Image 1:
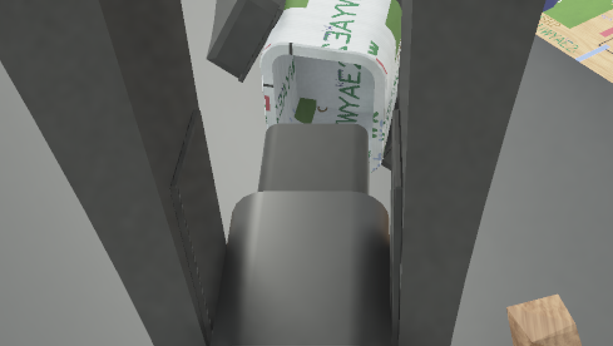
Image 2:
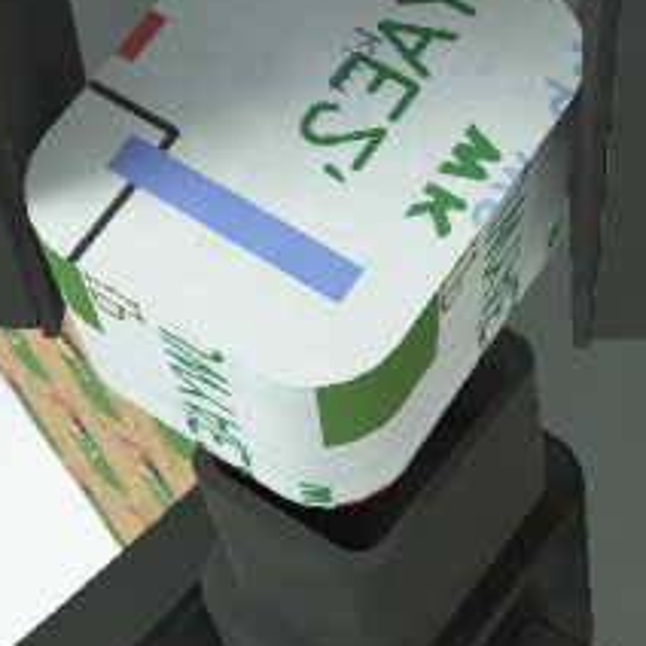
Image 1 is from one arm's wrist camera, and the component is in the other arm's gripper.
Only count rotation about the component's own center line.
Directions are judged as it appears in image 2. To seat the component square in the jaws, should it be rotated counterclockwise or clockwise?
counterclockwise
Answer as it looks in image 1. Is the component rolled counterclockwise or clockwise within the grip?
counterclockwise
